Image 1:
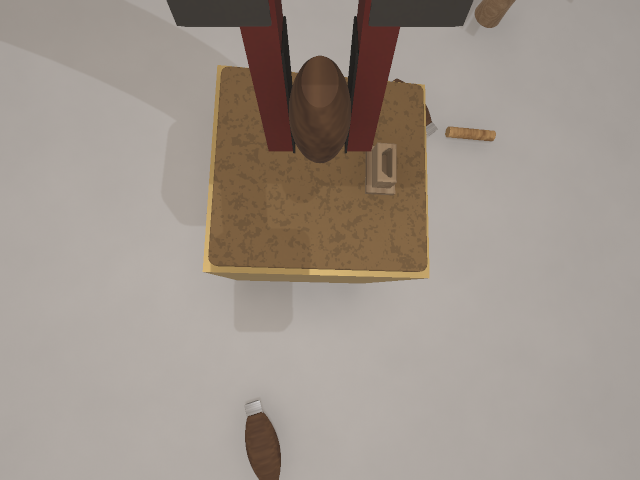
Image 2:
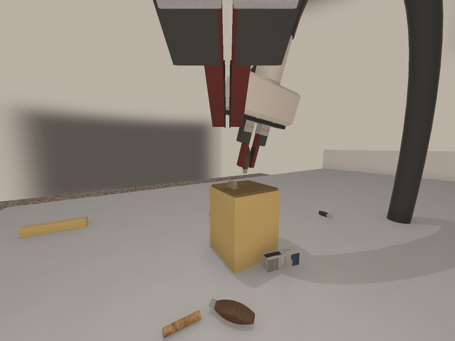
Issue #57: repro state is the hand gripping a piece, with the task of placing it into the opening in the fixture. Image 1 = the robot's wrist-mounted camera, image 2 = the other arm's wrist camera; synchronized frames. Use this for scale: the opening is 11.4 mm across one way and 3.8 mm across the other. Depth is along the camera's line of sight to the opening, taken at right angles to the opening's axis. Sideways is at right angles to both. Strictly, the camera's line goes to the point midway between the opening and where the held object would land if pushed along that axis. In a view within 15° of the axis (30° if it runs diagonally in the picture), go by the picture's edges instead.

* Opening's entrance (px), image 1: [387, 162]
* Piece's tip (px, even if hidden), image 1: [319, 145]
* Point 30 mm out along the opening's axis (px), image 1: [420, 123]
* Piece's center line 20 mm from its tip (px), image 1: [319, 127]
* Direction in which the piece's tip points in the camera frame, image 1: [0.00, -0.04, 1.00]
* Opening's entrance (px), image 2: [232, 181]
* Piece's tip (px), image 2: [245, 173]
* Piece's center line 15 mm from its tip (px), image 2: [245, 164]
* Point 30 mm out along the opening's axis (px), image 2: [232, 162]
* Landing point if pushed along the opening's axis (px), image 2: [245, 179]
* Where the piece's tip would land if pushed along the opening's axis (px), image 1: [316, 158]
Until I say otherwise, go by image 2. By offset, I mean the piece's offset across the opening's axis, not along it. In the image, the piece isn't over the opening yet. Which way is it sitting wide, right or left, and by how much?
Right, 21.4 mm
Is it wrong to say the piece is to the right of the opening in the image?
No
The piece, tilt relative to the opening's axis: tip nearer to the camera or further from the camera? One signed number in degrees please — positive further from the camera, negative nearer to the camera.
-12
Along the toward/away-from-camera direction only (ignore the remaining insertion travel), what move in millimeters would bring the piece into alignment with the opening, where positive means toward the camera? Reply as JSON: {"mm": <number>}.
{"mm": 15.0}
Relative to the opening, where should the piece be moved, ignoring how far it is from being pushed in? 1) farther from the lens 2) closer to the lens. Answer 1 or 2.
2
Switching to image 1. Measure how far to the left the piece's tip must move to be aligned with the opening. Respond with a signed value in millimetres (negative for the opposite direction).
-23.0
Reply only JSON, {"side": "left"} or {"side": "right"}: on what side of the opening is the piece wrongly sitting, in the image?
{"side": "left"}
